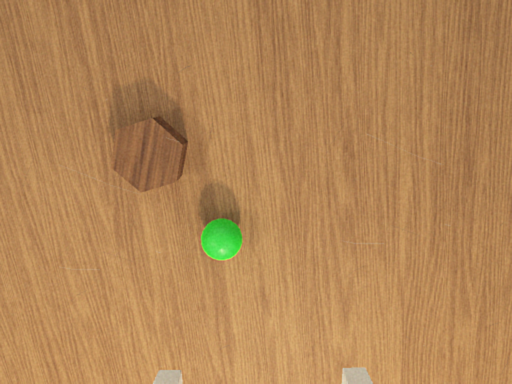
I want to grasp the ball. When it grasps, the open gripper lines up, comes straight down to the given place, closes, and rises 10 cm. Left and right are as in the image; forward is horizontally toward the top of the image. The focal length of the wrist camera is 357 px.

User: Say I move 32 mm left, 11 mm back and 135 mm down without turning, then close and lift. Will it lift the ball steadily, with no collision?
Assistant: No.

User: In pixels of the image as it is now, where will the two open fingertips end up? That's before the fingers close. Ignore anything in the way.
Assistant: (176, 261) and (261, 259)

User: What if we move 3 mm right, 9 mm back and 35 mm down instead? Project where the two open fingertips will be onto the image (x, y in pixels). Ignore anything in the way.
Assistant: (202, 342) and (330, 340)

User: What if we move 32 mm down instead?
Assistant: (195, 332) and (327, 331)

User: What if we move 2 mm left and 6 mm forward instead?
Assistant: (176, 368) and (337, 366)

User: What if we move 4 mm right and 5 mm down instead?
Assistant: (193, 371) and (347, 369)

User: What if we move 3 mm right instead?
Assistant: (189, 381) and (349, 379)

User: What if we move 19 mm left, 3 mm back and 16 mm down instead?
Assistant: (149, 361) and (293, 359)

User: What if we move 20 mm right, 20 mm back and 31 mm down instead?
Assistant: (234, 367) and (363, 365)
